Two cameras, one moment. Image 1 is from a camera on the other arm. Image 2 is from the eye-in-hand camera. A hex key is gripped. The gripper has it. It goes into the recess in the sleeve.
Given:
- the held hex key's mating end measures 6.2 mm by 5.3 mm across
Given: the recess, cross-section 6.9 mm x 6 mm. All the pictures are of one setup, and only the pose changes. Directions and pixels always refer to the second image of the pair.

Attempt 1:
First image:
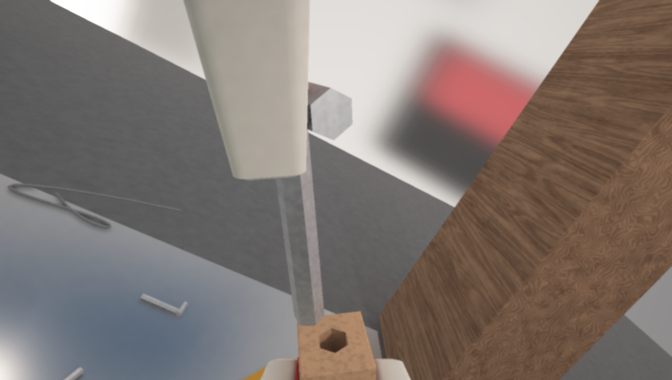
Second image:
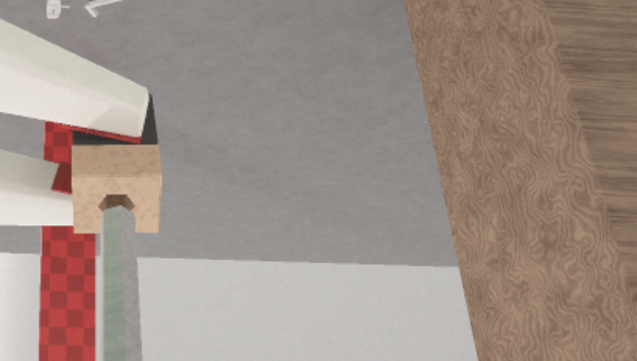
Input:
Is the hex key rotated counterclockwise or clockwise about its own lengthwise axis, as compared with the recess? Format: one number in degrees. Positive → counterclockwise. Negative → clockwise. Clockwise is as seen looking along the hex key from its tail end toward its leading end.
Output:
20
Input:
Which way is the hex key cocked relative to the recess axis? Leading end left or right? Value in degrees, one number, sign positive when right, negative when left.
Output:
1
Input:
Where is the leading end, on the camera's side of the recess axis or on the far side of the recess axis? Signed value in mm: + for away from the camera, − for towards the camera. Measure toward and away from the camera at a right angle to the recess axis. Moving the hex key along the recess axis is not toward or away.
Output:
-4.7
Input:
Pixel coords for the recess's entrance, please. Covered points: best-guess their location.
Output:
(116, 206)
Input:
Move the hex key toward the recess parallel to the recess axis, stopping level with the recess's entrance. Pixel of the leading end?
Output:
(116, 187)

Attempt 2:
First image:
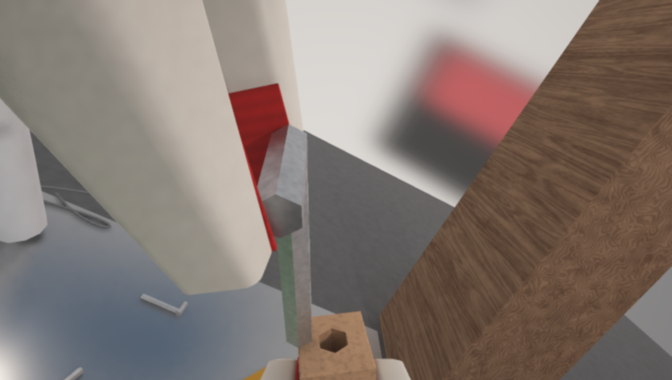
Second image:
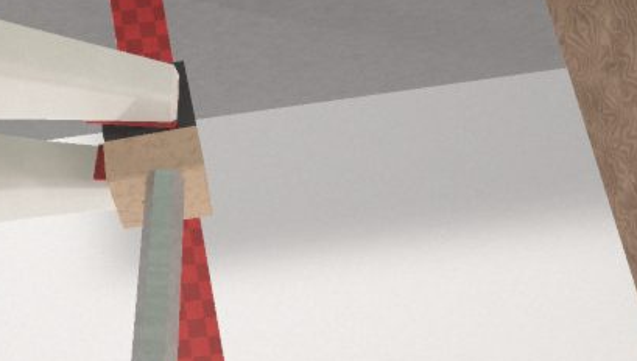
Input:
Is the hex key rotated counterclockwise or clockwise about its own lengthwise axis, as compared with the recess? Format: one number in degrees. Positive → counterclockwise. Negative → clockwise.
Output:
-6
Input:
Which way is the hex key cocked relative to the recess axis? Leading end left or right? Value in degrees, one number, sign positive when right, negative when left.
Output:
10
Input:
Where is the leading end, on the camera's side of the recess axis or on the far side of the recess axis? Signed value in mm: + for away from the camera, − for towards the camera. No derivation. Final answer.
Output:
-7.2
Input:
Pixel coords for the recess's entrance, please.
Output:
(161, 199)
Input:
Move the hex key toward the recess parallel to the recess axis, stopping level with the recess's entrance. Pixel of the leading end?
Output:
(165, 173)

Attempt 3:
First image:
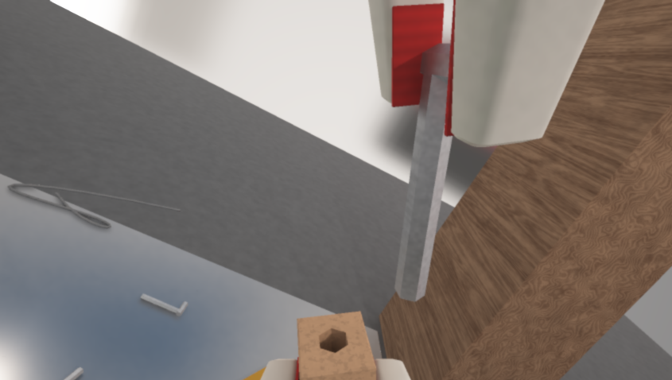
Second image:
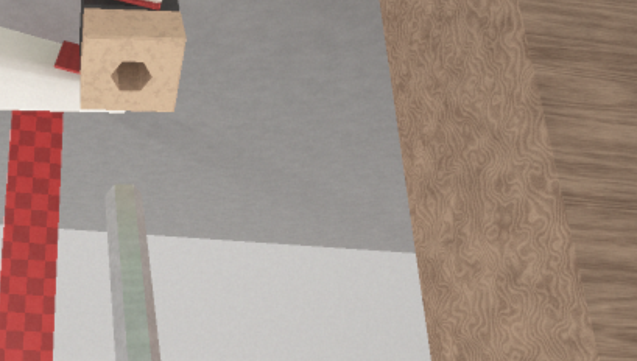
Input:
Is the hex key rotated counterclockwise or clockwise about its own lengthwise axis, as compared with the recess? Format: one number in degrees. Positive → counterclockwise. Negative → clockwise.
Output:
4
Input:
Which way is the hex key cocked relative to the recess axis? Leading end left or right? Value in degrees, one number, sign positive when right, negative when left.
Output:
-1
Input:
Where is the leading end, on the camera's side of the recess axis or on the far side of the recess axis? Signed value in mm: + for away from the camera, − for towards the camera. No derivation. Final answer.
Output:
15.8
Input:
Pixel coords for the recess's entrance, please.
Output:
(131, 76)
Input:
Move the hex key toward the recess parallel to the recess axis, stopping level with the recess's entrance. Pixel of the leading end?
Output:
(119, 148)

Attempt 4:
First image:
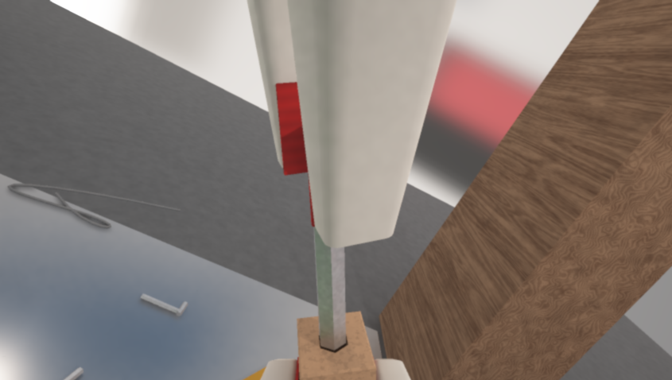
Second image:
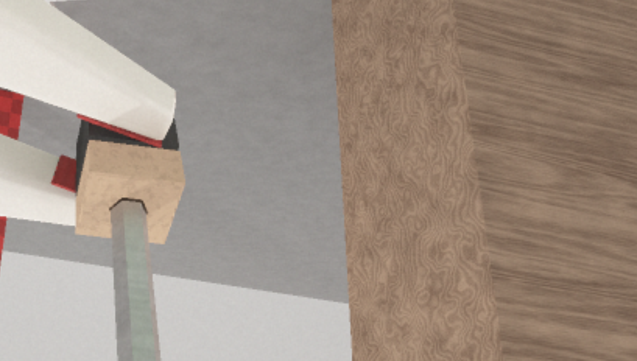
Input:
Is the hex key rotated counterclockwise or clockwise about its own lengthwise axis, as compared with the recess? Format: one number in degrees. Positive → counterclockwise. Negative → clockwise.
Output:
0
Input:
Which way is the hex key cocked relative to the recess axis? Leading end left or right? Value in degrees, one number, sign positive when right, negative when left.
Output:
0
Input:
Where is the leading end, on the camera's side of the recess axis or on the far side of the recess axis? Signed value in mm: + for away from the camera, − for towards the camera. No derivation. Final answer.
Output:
-0.2
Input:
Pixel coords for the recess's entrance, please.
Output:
(128, 210)
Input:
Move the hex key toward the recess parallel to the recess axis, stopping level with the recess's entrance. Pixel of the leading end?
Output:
(128, 210)

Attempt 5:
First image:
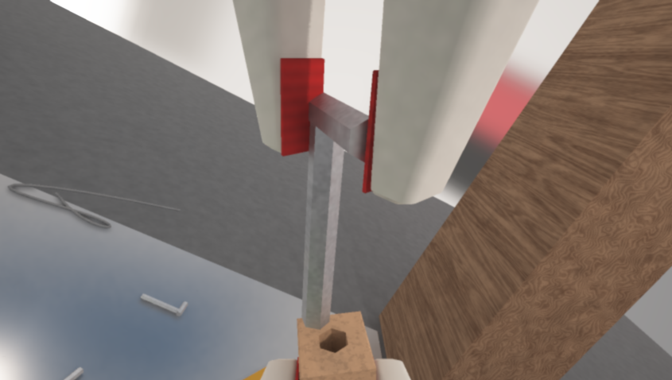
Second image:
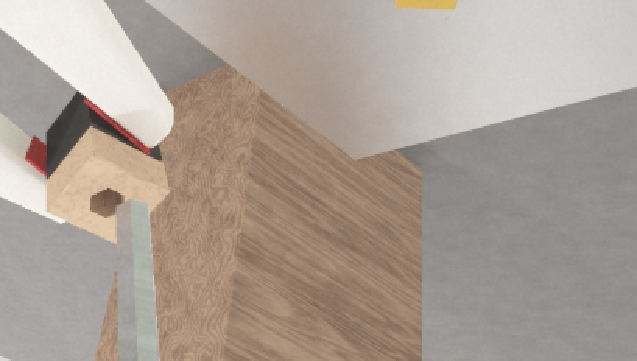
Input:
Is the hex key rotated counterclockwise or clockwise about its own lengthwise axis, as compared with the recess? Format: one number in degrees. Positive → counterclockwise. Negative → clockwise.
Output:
13
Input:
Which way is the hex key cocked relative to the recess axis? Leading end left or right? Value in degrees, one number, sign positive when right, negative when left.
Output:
4
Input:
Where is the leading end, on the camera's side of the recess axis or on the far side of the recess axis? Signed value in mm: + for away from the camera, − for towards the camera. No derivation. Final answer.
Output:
-1.0
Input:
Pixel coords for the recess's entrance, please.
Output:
(107, 203)
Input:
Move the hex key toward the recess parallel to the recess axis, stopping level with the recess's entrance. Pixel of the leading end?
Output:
(130, 196)
